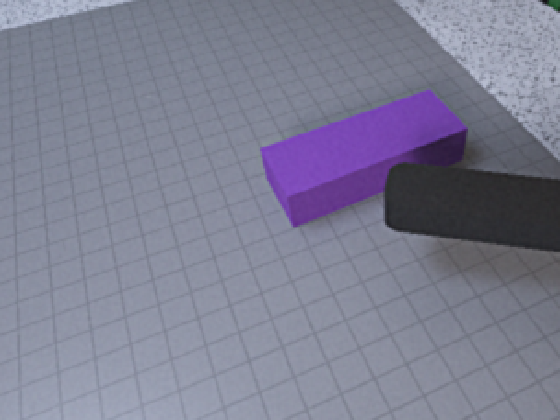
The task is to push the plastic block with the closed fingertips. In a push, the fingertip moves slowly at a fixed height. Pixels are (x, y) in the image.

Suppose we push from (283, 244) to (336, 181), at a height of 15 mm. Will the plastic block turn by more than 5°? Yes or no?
Yes
